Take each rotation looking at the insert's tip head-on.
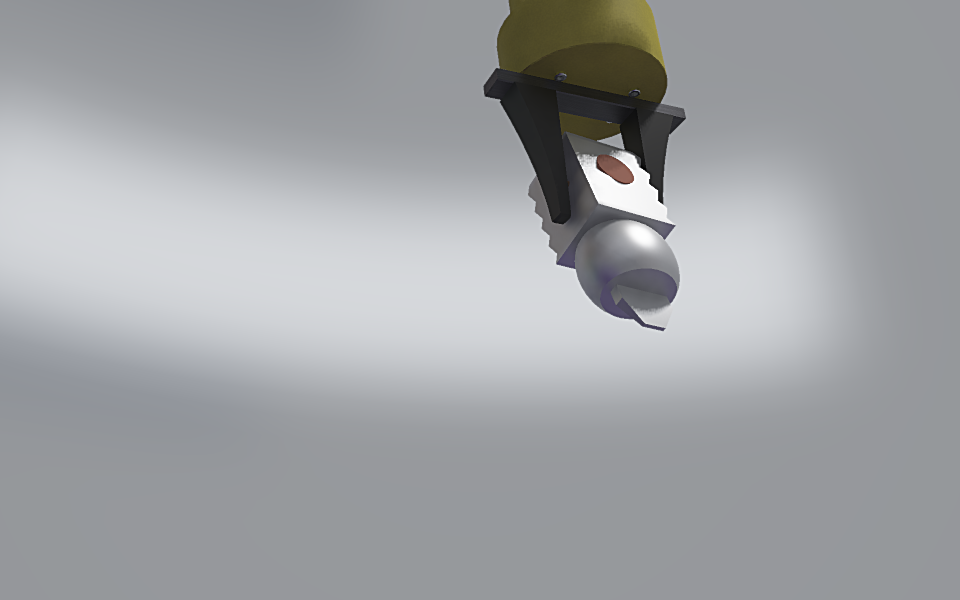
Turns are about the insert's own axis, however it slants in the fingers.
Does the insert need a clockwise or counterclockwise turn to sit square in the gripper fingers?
counterclockwise
